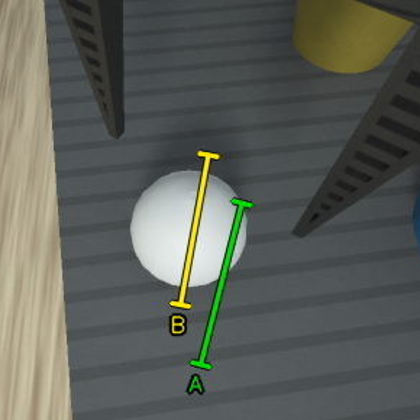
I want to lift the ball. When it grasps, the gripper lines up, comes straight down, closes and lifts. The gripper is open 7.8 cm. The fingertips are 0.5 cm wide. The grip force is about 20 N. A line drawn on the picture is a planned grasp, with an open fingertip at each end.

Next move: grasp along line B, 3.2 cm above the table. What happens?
It's held firmly, and lifts cleanly.
